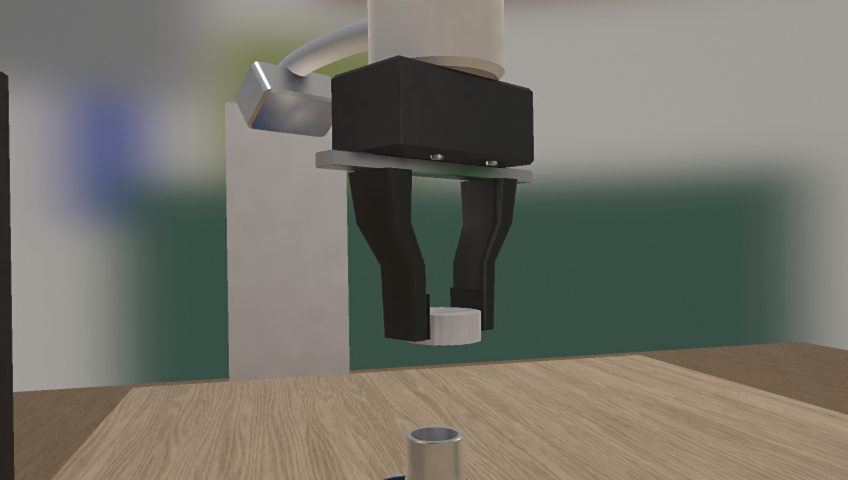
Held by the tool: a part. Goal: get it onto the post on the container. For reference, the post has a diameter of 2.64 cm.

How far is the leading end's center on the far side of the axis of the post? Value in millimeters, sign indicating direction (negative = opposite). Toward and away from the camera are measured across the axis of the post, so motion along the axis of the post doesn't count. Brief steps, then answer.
Leading end at [442, 339], post at [434, 433]
Gap along the axis ≈ 45.0 mm
Pushed straight on, it lands at [444, 443]
Its miss has a component of 10.1 px towards the camera
Scale that way ≈ 0.68 px/mm
Offset = 10.1 / 0.68 = 14.9 mm
Answer: -14.9

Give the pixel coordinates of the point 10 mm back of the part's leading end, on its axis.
[442, 316]

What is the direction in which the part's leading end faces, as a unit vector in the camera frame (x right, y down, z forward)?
[0.00, 1.00, 0.00]

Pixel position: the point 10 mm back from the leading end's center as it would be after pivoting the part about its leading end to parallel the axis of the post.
[442, 316]
